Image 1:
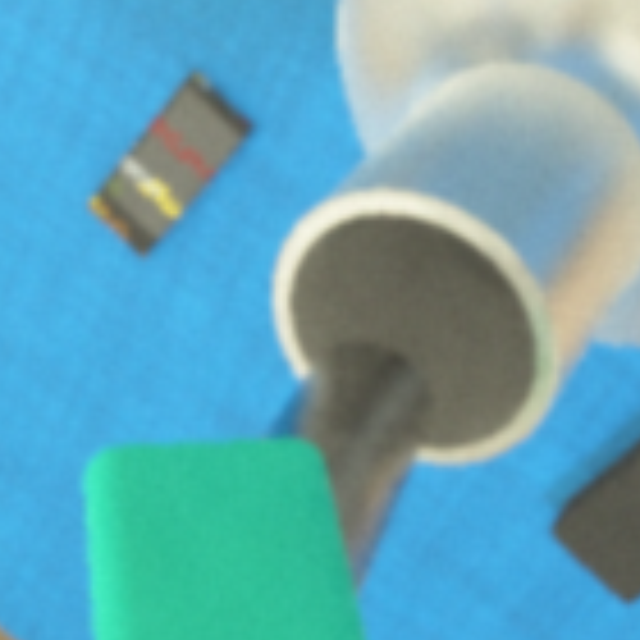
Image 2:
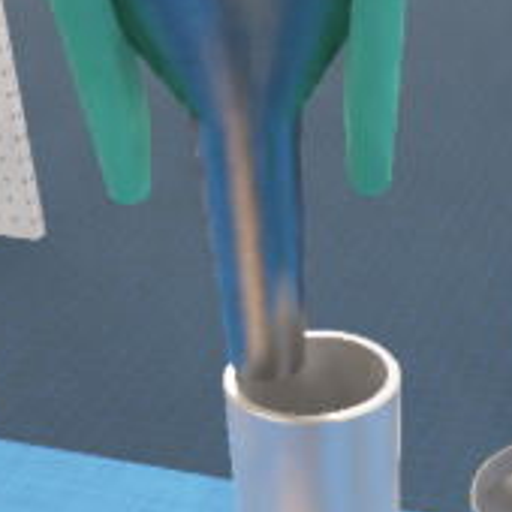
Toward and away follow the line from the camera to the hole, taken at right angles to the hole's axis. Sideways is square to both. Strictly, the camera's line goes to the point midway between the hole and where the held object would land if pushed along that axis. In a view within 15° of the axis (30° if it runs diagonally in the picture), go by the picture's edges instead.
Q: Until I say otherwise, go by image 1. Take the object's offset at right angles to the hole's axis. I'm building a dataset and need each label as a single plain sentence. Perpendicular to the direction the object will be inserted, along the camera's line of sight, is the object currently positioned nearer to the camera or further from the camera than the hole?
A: It is positioned further from the camera.
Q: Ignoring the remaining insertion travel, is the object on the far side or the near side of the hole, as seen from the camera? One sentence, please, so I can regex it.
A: It is on the far side.
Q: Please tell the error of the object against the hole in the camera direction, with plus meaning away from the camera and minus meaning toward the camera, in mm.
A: +7.1 mm
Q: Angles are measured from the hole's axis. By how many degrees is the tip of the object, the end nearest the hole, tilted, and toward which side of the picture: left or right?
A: 7° to the left
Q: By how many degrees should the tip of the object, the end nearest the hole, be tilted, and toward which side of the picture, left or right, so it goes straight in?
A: 7° to the right
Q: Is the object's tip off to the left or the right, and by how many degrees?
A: The left, 7°
